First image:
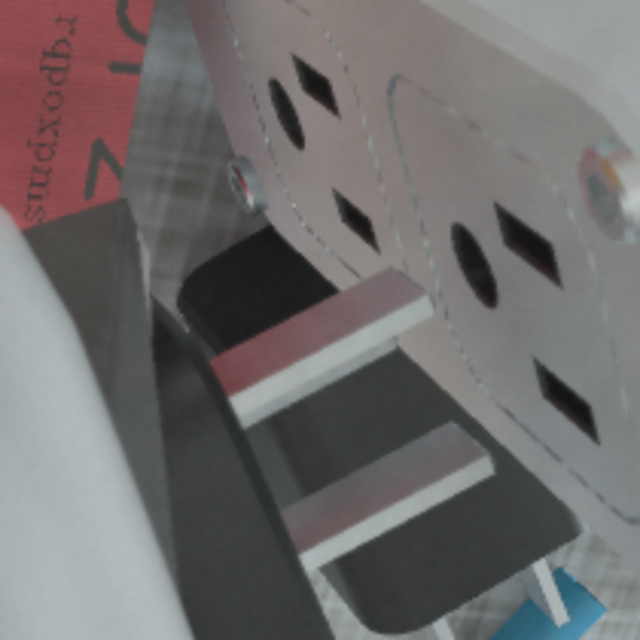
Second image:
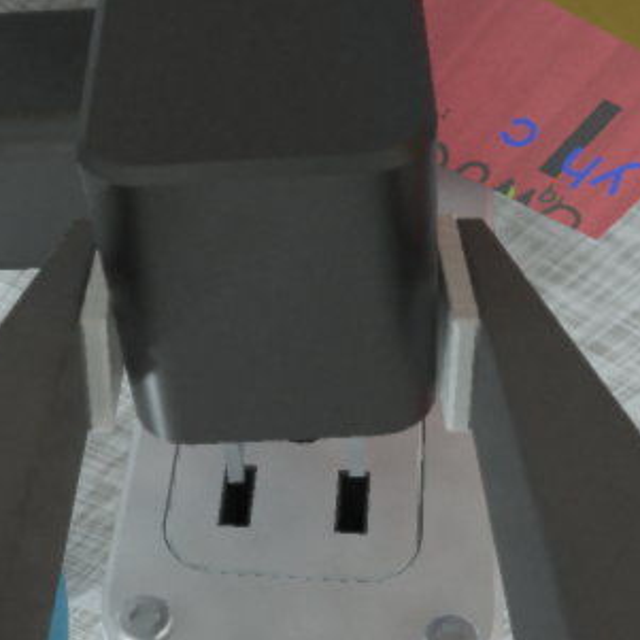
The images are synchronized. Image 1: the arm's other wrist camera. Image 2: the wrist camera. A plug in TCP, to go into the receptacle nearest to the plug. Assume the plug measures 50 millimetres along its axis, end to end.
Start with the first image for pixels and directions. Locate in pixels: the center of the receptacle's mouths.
[512, 296]
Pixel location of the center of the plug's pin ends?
[417, 343]
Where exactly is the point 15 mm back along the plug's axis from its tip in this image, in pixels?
[226, 443]
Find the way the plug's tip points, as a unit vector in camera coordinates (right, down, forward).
[0.88, -0.46, 0.07]
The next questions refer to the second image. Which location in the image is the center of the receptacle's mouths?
[298, 460]
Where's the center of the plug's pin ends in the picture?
[296, 419]
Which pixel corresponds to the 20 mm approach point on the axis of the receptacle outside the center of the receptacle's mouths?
[295, 342]
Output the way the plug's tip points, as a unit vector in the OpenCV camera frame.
[0.08, 0.70, 0.71]
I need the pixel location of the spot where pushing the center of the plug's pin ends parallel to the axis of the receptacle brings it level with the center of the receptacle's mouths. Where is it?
[297, 461]
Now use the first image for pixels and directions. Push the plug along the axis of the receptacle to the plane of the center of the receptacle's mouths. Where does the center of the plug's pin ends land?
[512, 298]
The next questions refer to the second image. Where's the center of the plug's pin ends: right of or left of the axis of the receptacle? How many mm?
0 mm
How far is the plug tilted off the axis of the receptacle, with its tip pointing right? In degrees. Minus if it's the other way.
3
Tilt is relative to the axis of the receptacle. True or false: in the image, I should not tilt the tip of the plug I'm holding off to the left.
False
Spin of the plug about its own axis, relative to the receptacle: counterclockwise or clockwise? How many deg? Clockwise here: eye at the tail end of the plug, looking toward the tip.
Counterclockwise, 5°
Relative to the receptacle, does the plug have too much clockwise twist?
No.
